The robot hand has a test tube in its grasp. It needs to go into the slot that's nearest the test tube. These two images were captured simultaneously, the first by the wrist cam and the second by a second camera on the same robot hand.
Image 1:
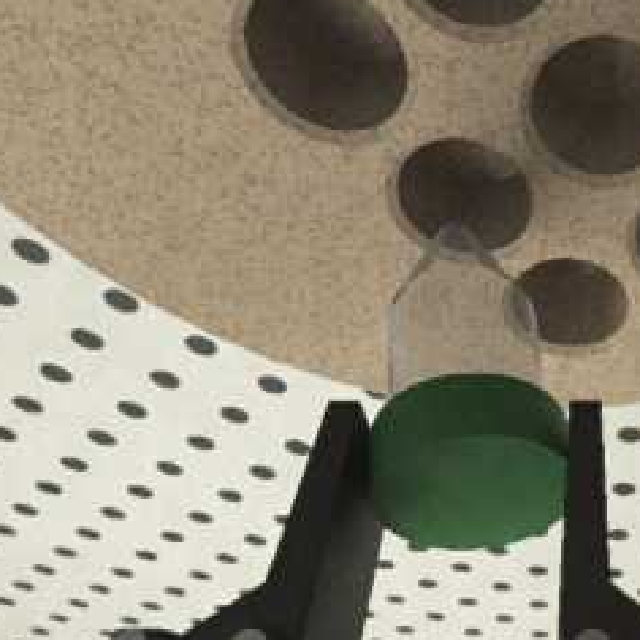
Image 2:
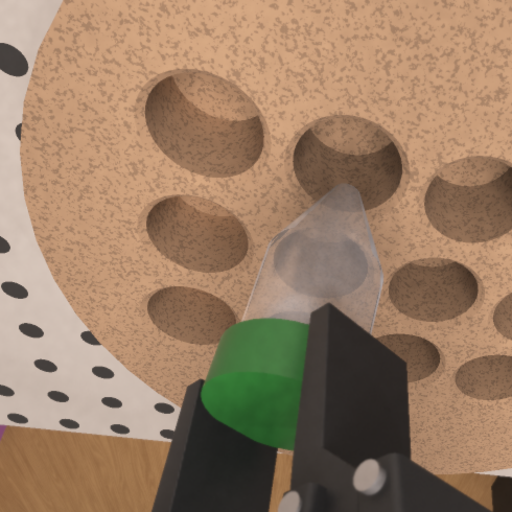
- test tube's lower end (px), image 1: [454, 237]
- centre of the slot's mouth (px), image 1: [464, 205]
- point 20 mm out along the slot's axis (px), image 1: [452, 269]
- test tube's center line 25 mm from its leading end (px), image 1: [461, 325]
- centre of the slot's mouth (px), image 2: [347, 172]
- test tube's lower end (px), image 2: [346, 194]
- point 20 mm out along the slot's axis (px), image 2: [342, 223]
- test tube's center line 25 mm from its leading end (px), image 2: [324, 269]
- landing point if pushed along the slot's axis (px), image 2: [349, 169]
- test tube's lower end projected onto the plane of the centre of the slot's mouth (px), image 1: [460, 206]
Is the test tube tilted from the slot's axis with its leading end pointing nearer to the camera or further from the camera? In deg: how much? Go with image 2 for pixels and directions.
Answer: nearer, 7 deg
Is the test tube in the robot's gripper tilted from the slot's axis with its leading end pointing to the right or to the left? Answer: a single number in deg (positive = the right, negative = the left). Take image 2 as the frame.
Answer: +8
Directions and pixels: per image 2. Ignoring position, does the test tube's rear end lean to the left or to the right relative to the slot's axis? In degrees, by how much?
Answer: left, 8 deg
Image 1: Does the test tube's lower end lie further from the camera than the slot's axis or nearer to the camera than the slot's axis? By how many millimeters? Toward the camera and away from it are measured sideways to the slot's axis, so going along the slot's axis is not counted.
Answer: further, 1 mm
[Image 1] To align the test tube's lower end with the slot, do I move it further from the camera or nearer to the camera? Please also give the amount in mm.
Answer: nearer, 1 mm
